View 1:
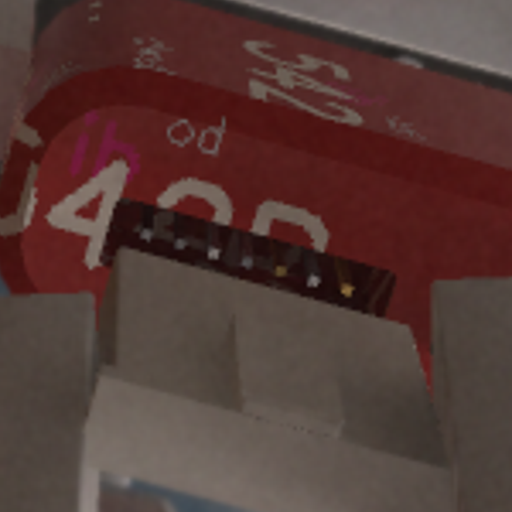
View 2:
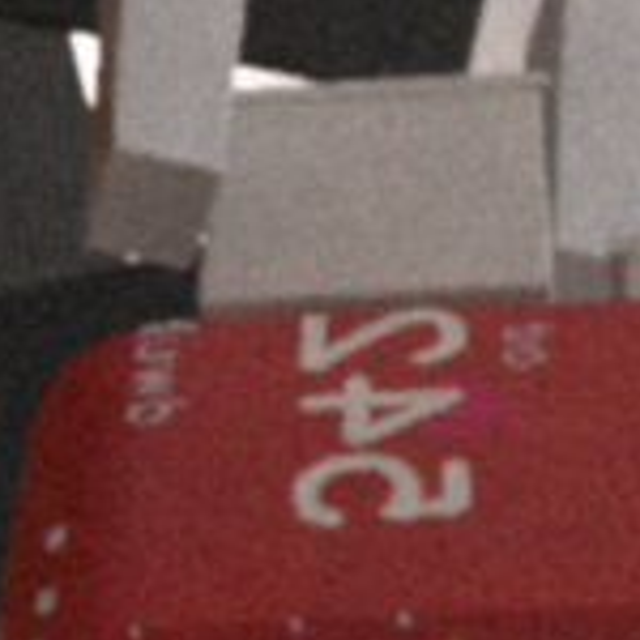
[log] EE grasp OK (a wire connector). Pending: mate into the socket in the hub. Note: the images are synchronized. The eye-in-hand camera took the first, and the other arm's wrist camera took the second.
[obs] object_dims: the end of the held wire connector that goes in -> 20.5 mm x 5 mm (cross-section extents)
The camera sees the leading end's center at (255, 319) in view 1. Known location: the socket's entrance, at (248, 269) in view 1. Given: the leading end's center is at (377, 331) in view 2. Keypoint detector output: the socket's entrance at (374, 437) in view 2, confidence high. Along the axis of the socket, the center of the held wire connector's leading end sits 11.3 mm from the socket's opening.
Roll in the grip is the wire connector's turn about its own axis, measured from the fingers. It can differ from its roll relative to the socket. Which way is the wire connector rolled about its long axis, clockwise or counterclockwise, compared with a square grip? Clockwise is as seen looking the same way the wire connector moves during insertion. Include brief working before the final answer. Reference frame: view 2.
Across its leading end, its midline runs from (200, 340) to (555, 322)
Square in the fingers, that would run from (204, 291) to (548, 371)
So it's rolled about 19° clockwise
Answer: clockwise
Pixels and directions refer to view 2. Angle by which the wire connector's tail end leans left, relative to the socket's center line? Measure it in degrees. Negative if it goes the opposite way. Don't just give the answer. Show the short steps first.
Leading end at (377, 331)
20 mm back along its center line: (379, 167)
If it were straight, that would be at (380, 166)
The difference has a component of 0.8 px left
At about 15.93 px/mm, that's 0.8 / 15.93 = 0.1 mm
Its tail end leans asin(0.1 / 20) = 0° that way
Answer: 0
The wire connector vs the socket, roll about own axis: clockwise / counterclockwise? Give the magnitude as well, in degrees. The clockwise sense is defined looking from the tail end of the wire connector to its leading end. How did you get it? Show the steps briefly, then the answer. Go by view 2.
Across its leading end, its midline runs from (200, 340) to (555, 322)
Matched to the socket, that would run from (200, 340) to (555, 322)
So it's rolled about 0°
Answer: 0°
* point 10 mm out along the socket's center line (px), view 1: (253, 314)
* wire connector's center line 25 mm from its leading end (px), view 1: (271, 458)
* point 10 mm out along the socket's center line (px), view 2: (376, 341)
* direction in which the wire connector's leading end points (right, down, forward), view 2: [0.00, 0.53, -0.85]
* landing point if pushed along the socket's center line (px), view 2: (375, 439)
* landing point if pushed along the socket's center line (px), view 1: (249, 267)
